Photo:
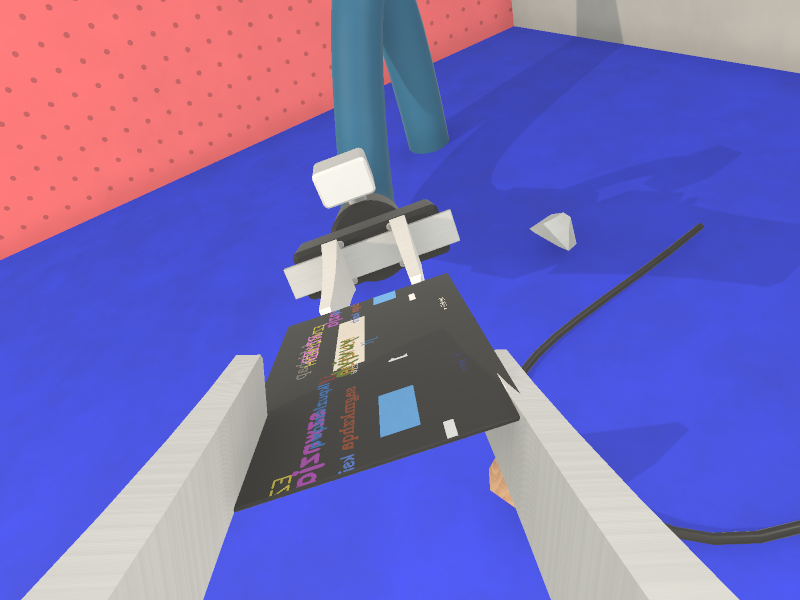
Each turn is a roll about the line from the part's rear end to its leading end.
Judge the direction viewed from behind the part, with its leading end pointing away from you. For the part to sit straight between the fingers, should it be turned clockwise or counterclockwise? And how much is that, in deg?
Clockwise, 18.6°
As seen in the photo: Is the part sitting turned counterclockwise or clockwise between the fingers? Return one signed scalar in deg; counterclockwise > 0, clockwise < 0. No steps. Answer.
18.6
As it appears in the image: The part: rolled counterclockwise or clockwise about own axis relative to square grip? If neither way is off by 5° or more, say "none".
Counterclockwise
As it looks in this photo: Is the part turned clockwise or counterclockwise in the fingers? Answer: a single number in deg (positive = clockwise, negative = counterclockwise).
-18.6
